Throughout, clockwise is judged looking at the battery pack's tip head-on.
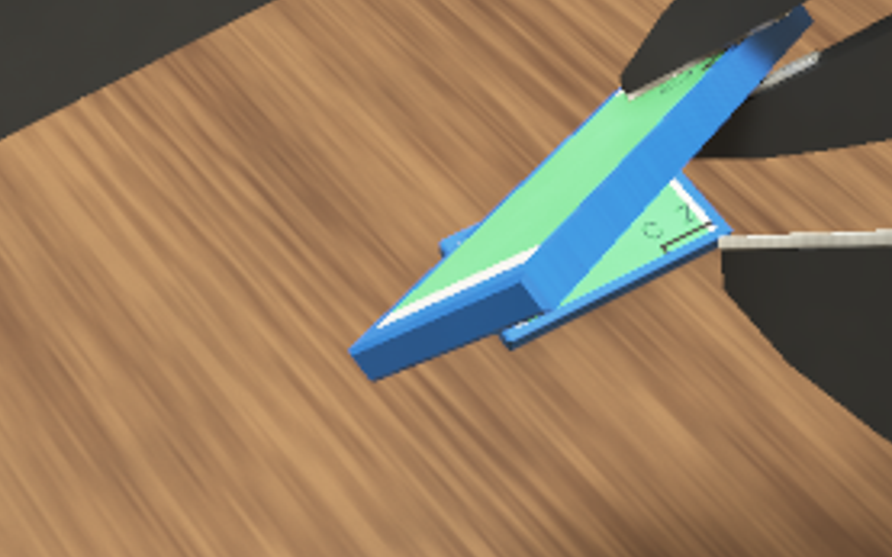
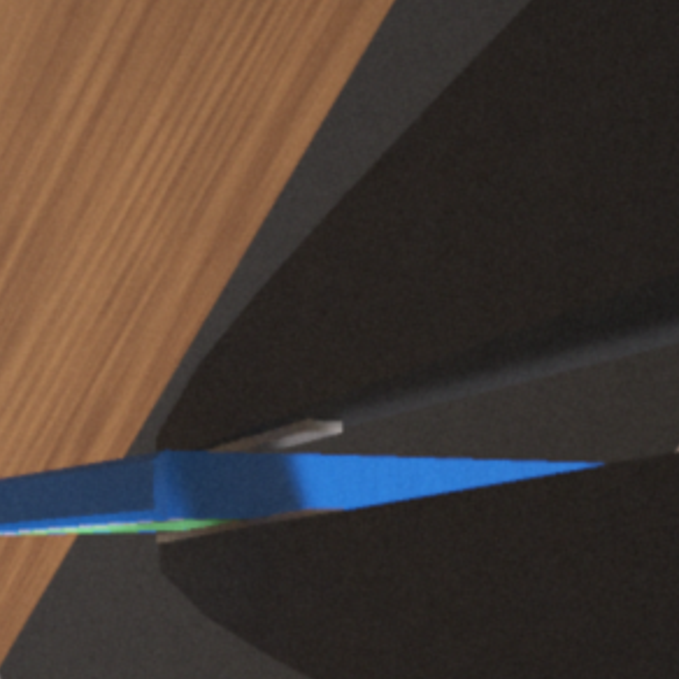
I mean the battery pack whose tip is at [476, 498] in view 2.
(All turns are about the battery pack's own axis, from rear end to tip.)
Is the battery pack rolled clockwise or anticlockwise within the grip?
anticlockwise
